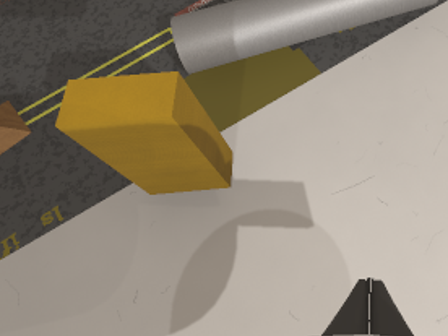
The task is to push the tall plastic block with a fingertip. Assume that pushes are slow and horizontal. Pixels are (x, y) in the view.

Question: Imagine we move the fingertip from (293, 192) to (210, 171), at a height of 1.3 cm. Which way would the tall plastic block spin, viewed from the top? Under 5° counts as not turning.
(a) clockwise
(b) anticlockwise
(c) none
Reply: c

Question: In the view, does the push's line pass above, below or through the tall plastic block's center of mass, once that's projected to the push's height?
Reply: Through it

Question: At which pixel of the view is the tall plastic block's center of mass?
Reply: (162, 142)

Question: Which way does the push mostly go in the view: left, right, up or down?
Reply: left
